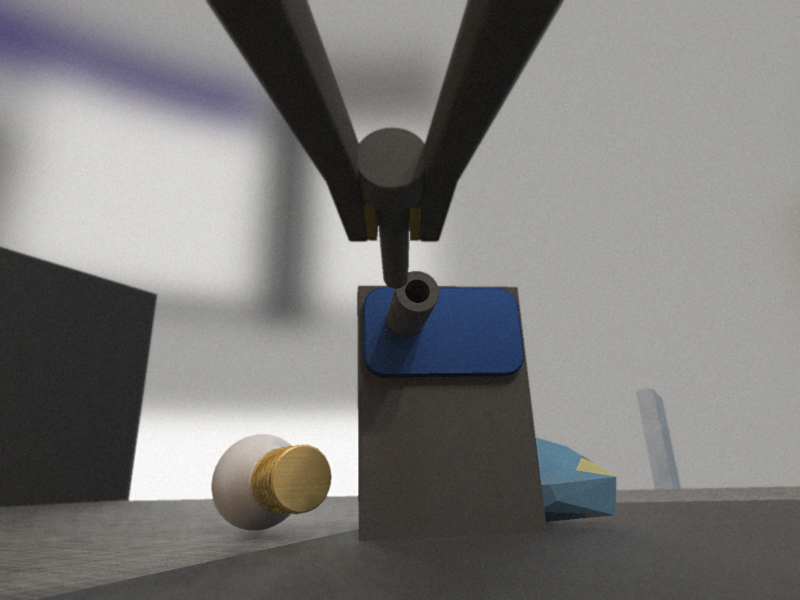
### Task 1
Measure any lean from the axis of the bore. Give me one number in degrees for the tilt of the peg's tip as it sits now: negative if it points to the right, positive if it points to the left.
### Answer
-7°

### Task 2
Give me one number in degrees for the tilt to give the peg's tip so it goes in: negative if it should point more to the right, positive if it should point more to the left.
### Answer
+7°

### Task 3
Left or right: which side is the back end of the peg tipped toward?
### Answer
Left

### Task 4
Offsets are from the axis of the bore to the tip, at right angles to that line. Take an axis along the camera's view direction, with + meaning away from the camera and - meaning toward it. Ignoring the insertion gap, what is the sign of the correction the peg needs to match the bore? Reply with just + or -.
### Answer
+

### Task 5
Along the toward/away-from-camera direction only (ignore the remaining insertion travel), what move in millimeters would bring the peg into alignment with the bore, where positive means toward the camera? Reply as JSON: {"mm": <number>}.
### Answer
{"mm": -3.1}

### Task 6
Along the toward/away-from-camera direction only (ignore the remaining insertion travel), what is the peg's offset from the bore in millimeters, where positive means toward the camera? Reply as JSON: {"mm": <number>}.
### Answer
{"mm": 3.1}

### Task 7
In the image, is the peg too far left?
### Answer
Yes

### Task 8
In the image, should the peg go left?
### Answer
No
